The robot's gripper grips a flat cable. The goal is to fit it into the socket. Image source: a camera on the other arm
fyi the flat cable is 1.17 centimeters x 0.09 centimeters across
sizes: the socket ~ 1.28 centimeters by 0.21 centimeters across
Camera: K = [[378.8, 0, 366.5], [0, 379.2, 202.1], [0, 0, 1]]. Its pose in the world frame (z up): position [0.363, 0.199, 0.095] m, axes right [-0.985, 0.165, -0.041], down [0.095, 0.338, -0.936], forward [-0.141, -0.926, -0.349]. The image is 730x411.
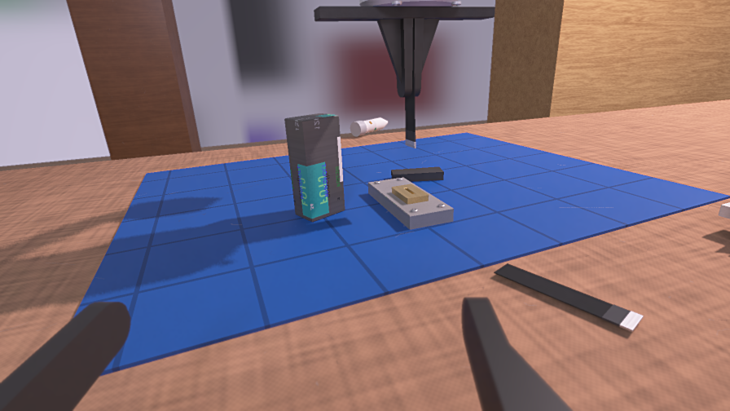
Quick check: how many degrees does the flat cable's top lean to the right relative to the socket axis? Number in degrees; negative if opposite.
-0.7

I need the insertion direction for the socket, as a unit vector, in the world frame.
[0.00, 0.00, -1.00]
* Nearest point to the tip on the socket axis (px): (409, 146)

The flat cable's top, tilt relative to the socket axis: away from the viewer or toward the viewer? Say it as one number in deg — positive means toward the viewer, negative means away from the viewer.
0.4
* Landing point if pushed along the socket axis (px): (410, 191)

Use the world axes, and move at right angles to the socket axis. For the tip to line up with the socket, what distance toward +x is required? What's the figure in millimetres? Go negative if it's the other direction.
0.3
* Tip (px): (410, 146)
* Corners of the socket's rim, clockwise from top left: (404, 188), (406, 187), (415, 193), (412, 193)

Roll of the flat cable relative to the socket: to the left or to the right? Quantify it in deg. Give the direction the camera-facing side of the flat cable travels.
Right, 3.5°

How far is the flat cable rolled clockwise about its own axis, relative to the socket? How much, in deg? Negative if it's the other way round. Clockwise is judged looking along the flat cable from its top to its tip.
-3.5
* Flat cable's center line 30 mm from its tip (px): (409, 97)

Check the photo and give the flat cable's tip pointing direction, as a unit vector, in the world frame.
[-0.01, 0.00, -1.00]
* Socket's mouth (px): (409, 190)

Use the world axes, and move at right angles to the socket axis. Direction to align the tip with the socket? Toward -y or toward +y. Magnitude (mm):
-y, 1.5 mm
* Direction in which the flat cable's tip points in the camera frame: [0.05, 0.93, 0.35]
